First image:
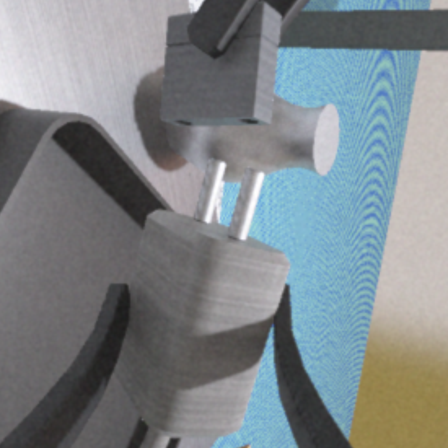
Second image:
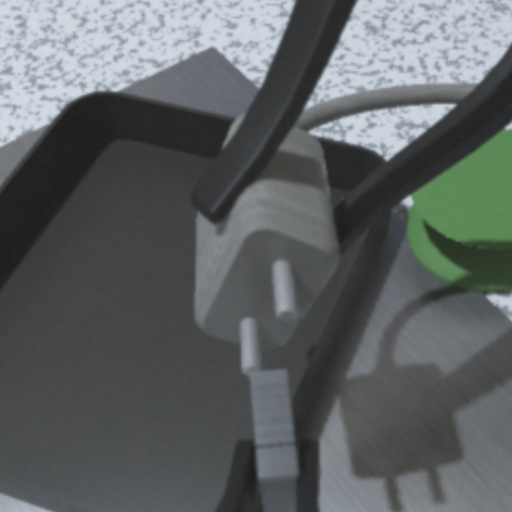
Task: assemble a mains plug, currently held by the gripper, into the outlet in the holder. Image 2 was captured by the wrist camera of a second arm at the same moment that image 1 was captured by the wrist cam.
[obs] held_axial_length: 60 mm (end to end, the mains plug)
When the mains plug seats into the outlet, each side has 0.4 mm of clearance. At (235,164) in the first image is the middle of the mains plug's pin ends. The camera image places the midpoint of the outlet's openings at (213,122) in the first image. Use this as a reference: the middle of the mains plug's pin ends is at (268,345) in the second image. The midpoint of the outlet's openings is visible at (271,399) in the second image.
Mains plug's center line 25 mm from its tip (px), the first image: (207,268)
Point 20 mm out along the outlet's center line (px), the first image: (206,208)
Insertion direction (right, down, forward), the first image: [0.10, -0.99, -0.13]
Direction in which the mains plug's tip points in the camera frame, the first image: [0.28, -0.94, -0.21]
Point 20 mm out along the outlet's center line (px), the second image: (263,325)
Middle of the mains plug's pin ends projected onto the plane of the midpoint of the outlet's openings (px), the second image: (272,383)
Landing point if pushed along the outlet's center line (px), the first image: (239,120)
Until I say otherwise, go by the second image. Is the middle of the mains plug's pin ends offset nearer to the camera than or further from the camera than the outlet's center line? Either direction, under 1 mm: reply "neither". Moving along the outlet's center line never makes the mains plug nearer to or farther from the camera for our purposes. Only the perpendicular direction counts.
Nearer
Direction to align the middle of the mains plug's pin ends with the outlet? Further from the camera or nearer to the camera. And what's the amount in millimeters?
7.6 mm further
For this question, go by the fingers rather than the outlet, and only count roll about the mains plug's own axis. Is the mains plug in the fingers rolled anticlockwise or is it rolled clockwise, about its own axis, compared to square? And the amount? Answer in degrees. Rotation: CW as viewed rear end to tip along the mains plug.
31° clockwise
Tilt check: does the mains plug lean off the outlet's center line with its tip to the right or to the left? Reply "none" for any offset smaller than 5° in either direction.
none
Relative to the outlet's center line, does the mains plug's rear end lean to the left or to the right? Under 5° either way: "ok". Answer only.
ok
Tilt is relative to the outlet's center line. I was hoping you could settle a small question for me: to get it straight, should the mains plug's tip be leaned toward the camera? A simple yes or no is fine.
No
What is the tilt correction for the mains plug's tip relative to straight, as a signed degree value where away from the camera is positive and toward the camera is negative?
+11°
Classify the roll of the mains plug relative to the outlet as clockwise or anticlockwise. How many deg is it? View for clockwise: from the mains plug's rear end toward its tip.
27° anticlockwise
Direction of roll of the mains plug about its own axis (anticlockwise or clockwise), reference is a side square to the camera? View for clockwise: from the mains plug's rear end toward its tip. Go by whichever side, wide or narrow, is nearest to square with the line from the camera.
Anticlockwise
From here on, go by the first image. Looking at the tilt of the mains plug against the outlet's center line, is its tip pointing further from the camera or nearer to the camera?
Nearer
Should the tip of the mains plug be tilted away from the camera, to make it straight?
Yes
